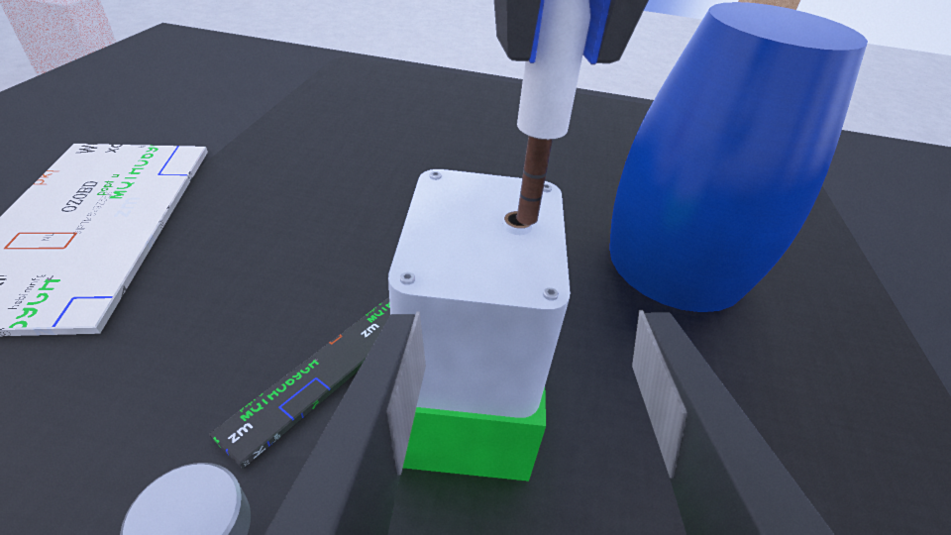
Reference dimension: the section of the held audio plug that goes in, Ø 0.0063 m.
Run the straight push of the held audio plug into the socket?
Not yet. Move the held audio plug 2.6 mm left and 7.7 mm away from the camera. Then push it straight in.
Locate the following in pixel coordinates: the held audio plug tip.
[526, 220]
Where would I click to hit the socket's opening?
[518, 219]
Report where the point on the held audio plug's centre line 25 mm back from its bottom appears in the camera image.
[539, 144]
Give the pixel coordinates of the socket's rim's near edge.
[517, 226]
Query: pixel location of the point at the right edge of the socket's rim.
[529, 221]
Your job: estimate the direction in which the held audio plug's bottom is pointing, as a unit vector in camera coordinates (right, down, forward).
[-0.08, 0.75, 0.66]
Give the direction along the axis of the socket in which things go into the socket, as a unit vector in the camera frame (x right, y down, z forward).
[-0.09, 0.74, 0.66]
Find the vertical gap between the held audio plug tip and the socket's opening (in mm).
5.7
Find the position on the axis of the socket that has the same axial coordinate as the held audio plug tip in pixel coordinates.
[520, 204]
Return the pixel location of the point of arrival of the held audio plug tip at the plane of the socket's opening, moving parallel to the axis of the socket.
[524, 235]
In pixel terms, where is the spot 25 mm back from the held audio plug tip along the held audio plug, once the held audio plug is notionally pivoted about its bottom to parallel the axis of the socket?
[540, 144]
